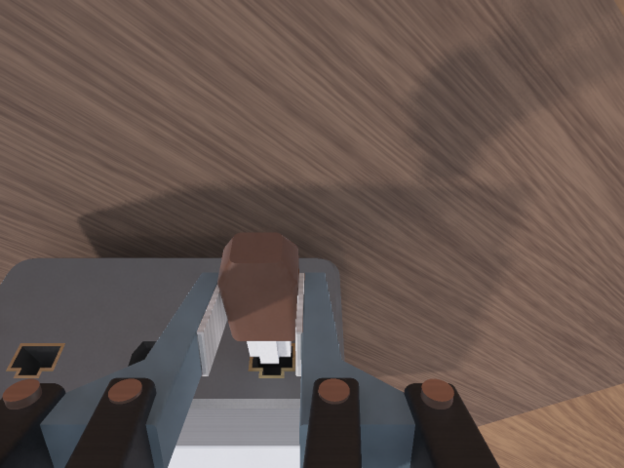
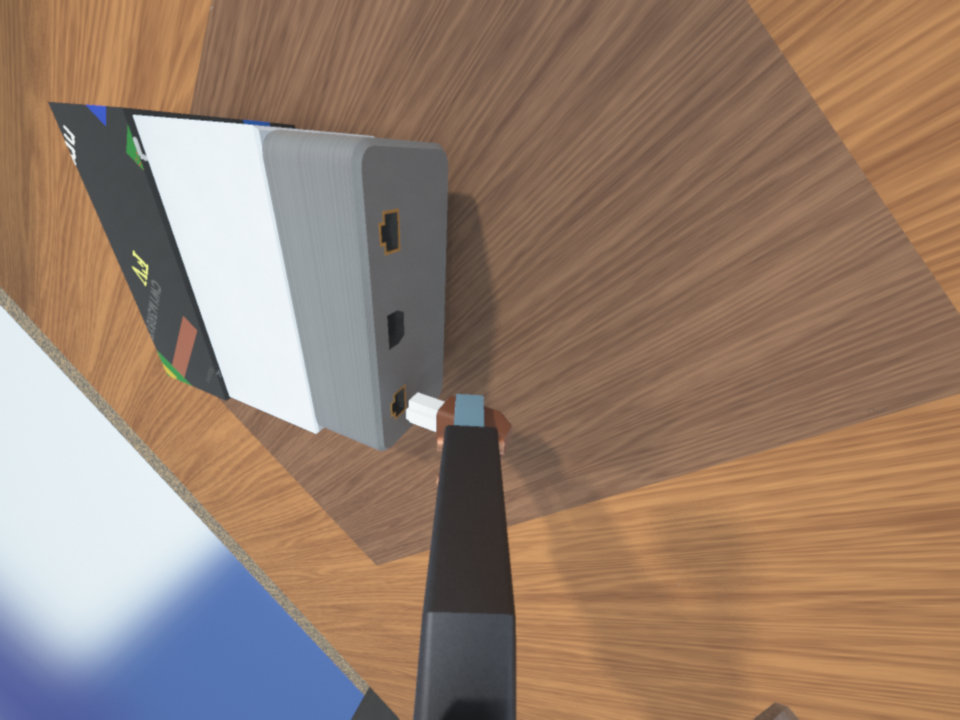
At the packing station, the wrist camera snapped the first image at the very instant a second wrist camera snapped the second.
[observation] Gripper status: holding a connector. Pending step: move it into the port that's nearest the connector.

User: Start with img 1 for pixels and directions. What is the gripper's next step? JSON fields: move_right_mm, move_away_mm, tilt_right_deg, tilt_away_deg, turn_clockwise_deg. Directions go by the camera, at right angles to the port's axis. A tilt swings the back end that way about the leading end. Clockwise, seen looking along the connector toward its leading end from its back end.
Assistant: {"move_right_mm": 0.0, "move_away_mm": 0.0, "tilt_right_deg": 0, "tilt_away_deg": 0, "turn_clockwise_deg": 0}
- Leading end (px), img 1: (271, 346)
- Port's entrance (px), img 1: (272, 356)
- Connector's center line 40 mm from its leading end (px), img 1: (258, 258)
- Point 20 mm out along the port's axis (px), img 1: (267, 322)
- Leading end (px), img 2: (413, 407)
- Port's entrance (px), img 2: (399, 402)
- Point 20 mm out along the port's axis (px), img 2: (439, 416)
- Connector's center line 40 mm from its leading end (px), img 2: (498, 437)
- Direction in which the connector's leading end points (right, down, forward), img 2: [-0.91, -0.27, 0.31]
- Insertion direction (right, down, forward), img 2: [-0.91, -0.27, 0.32]
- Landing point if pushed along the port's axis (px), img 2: (399, 402)
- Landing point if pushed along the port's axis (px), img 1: (272, 356)
